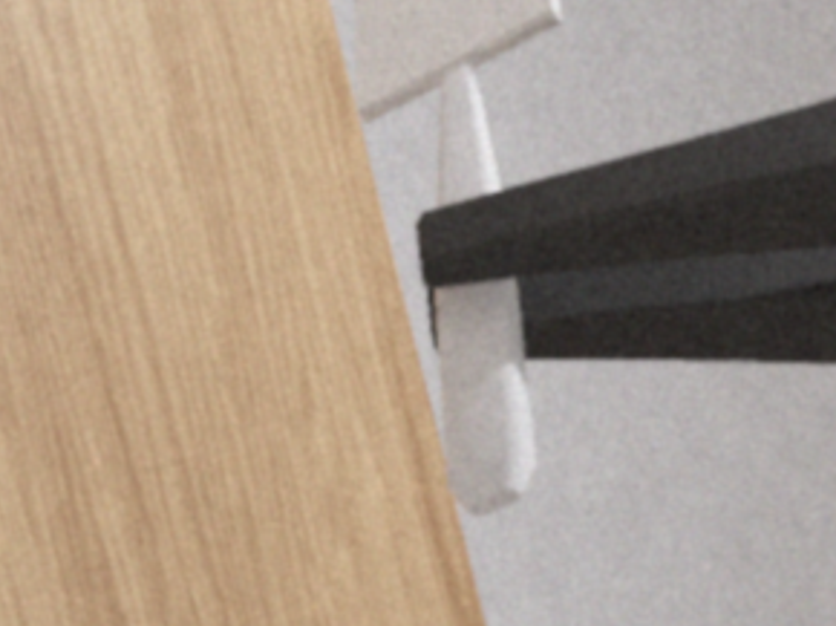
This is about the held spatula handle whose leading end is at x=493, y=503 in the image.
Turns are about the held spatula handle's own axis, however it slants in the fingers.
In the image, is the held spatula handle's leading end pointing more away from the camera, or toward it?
Toward
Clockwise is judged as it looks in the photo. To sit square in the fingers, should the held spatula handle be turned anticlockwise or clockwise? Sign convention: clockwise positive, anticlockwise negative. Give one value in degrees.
24
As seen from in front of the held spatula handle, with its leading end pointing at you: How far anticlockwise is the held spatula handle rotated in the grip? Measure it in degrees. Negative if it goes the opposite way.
24
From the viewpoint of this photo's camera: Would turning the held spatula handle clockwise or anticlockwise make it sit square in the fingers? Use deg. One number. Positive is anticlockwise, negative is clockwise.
-24
